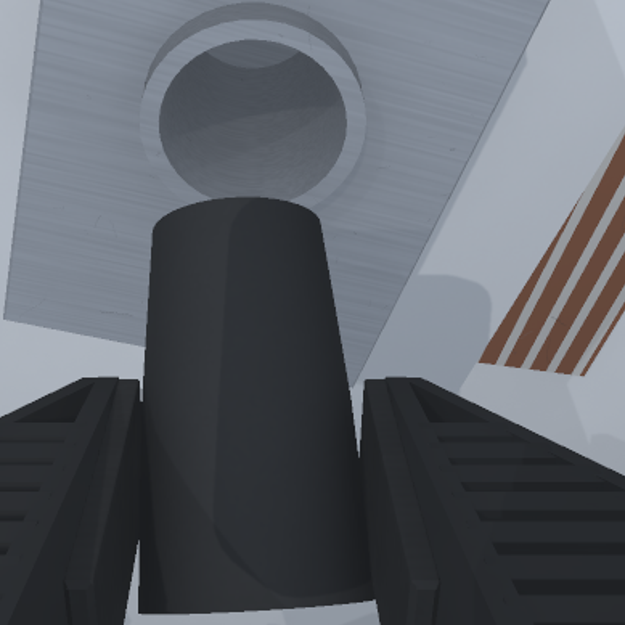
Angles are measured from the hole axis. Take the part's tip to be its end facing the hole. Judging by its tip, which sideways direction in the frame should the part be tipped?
Right
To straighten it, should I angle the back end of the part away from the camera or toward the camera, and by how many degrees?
Toward the camera, 32 degrees
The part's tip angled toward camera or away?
toward
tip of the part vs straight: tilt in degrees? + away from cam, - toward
-32°
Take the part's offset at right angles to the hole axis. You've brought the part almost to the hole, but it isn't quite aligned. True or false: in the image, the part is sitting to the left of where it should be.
True
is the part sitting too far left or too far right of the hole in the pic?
too far left
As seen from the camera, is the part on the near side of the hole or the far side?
far
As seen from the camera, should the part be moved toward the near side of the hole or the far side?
near
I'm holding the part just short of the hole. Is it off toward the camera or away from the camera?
It's off away from the camera.
